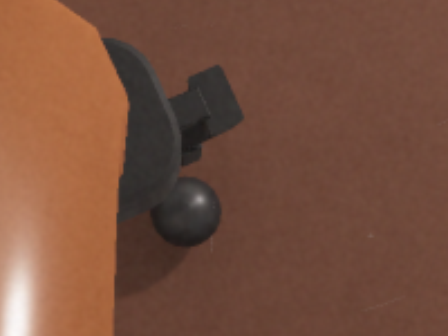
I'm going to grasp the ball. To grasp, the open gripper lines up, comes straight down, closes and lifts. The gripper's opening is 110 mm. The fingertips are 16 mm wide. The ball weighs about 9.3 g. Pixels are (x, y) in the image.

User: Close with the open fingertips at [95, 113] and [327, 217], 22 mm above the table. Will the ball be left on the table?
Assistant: Yes.
